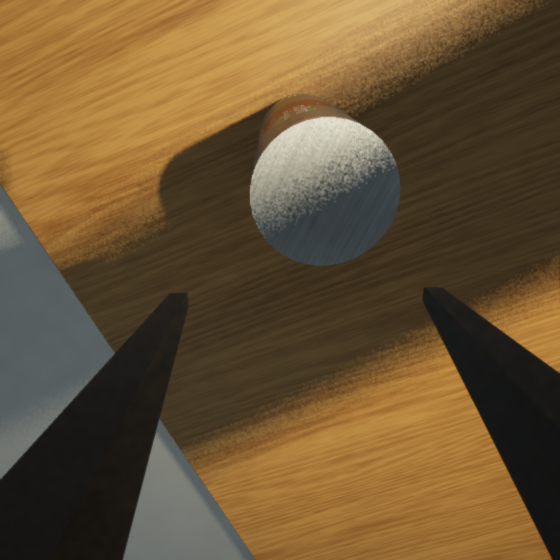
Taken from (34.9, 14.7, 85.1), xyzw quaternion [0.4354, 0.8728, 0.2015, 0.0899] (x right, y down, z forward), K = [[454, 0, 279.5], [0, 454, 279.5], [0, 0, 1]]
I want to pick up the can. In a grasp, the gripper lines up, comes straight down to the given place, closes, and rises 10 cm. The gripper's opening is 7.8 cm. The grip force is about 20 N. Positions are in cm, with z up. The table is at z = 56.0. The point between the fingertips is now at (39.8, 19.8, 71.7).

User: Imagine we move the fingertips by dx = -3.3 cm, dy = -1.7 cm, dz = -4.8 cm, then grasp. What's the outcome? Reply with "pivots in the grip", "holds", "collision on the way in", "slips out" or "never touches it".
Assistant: holds

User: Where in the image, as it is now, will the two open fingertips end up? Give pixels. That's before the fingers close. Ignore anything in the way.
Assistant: (216, 159) and (414, 155)
